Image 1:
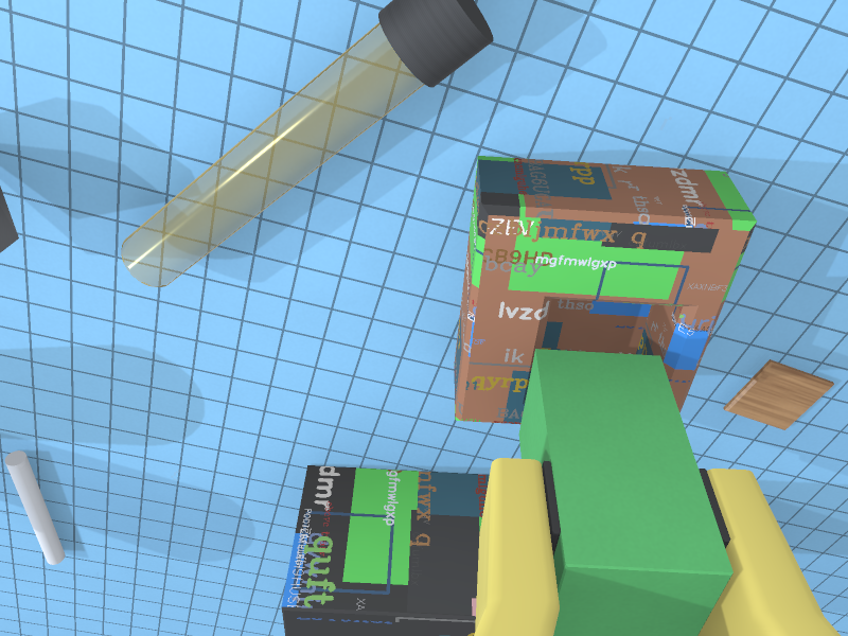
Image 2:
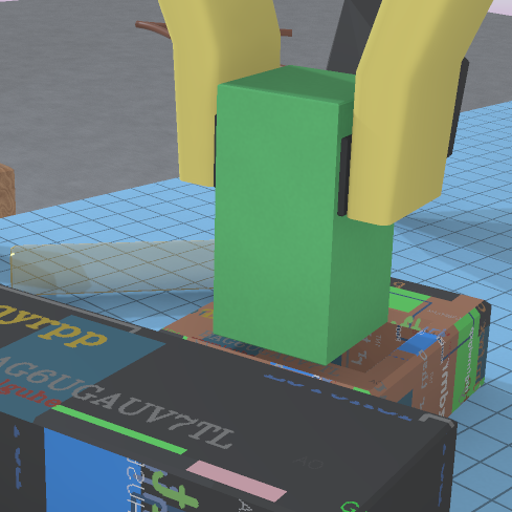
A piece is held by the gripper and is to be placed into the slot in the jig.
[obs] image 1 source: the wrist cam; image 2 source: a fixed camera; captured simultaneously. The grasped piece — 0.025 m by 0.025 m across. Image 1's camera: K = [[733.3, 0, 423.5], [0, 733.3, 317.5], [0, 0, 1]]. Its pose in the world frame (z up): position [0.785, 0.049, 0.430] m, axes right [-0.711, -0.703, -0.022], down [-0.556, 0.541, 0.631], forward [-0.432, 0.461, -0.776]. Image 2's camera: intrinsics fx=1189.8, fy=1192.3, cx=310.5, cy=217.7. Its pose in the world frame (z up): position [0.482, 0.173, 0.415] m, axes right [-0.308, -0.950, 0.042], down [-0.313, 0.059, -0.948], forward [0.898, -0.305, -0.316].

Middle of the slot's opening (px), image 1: (605, 358)
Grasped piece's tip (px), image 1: (585, 395)
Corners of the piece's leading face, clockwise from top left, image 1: (535, 347), (660, 354), (631, 439), (518, 432)
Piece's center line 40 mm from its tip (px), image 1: (620, 564)
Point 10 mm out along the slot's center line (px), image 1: (613, 392)
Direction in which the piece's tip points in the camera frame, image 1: [0.03, -0.63, 0.78]
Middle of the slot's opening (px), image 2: (335, 327)
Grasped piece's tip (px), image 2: (301, 328)
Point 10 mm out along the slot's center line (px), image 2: (337, 281)
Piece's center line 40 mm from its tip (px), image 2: (310, 129)
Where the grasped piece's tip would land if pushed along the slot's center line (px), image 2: (301, 339)
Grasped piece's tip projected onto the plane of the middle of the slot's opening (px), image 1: (584, 388)
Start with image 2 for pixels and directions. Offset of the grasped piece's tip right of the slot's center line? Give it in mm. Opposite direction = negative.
-6.6
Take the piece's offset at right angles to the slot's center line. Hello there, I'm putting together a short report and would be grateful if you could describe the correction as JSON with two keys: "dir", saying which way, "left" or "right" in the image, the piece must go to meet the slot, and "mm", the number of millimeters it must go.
{"dir": "right", "mm": 6.6}
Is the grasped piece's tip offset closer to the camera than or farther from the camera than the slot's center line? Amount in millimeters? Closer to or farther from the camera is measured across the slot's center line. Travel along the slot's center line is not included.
Closer, 6.5 mm
